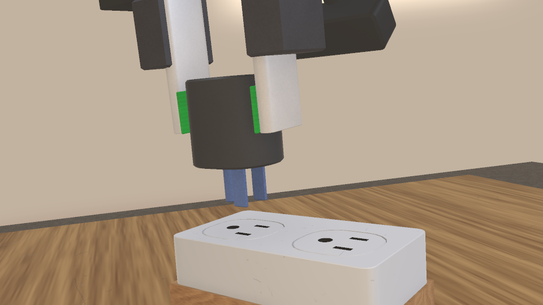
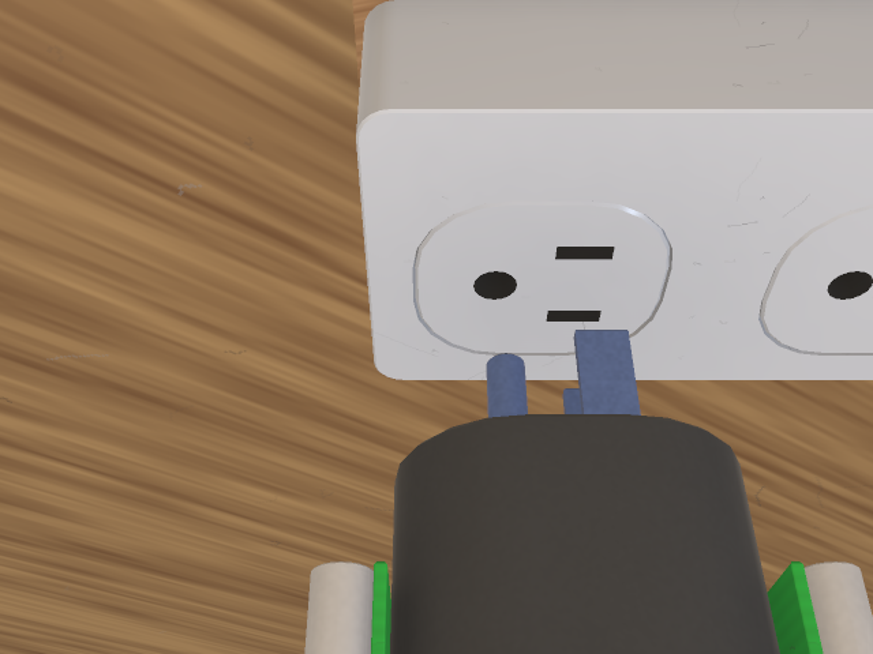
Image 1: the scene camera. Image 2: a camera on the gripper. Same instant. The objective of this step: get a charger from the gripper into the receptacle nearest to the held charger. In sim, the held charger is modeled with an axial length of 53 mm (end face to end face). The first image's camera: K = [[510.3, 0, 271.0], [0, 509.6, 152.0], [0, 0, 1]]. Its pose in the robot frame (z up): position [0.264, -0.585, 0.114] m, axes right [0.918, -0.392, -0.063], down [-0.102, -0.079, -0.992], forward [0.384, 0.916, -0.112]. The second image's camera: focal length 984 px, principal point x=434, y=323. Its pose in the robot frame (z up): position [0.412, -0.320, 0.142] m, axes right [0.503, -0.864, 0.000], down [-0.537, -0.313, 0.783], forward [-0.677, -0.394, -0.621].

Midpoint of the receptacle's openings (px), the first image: x=243, y=228
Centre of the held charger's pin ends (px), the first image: x=241, y=202
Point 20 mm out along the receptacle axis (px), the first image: x=240, y=182
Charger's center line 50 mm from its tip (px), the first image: x=231, y=83
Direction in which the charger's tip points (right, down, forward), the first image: [0.08, 0.99, 0.13]
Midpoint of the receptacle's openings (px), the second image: x=539, y=285
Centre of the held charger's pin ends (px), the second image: x=552, y=361
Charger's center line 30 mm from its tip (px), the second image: x=572, y=593
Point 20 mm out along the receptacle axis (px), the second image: x=551, y=413
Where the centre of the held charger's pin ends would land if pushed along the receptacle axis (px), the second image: x=545, y=289
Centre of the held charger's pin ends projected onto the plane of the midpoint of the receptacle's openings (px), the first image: x=243, y=229

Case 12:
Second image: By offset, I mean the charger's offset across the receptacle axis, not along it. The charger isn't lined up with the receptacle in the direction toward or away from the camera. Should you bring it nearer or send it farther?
Nearer

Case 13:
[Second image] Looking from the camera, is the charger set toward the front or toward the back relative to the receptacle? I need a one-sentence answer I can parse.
It is set toward the back.

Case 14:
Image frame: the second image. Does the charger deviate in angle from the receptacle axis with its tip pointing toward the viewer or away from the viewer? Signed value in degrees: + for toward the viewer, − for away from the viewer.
1
